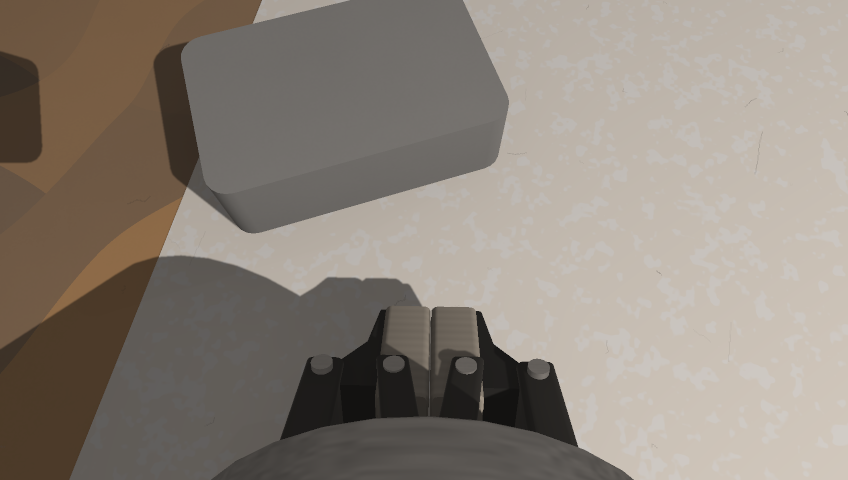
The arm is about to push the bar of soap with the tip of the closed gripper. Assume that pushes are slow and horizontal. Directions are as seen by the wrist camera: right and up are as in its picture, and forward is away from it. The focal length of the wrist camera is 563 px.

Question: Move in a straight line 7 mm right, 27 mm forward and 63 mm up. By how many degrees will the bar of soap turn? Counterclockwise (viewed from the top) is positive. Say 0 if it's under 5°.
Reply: 22

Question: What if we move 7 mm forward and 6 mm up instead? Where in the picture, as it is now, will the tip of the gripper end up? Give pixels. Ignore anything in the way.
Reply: (430, 309)

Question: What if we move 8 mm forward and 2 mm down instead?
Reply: (430, 340)

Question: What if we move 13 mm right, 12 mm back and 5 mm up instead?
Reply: (488, 326)

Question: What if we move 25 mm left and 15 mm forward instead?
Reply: (340, 328)
